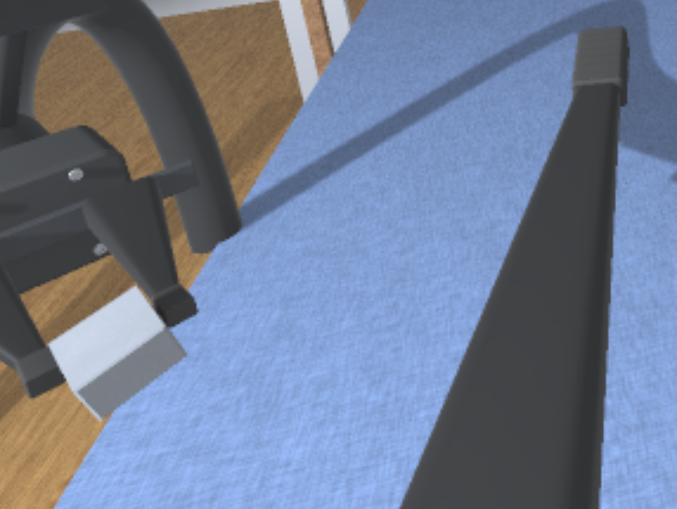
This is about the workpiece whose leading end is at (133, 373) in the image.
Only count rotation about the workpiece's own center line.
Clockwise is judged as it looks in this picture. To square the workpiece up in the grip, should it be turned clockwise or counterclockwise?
clockwise
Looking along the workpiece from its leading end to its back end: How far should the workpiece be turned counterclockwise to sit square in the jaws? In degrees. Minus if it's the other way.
-13.8
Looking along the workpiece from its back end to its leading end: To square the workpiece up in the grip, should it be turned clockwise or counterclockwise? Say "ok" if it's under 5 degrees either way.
counterclockwise
